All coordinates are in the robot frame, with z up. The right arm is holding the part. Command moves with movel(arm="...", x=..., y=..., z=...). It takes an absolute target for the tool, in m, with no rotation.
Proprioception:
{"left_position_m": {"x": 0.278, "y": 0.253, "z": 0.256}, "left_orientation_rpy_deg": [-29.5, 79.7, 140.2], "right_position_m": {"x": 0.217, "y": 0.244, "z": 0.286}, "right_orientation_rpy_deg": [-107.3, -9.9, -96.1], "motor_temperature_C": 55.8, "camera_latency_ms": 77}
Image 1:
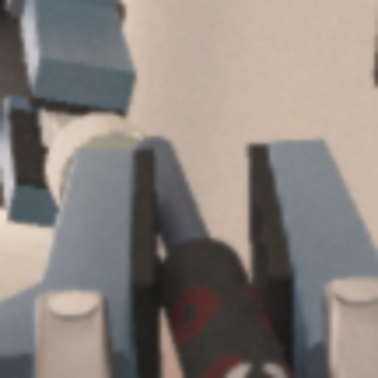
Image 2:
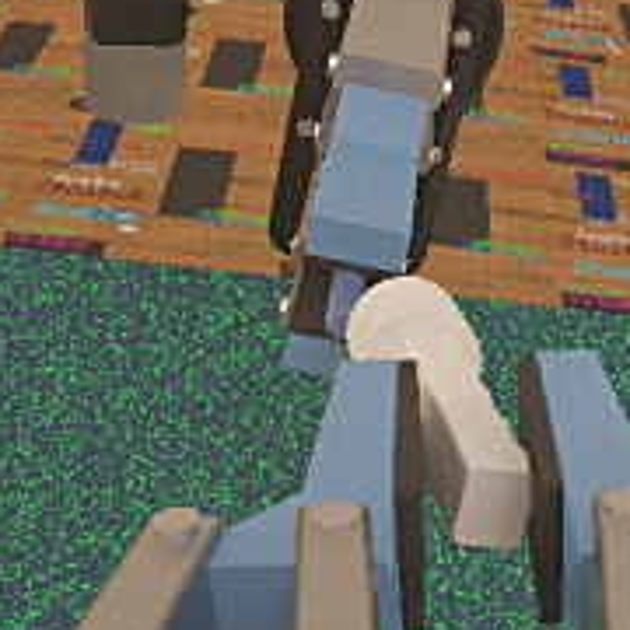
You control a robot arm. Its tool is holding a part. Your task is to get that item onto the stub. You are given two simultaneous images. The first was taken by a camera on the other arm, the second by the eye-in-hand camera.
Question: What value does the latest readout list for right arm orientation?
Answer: [-107.3, -9.9, -96.1]
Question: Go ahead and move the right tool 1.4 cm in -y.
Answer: movel(arm="right", x=0.217, y=0.230, z=0.286)
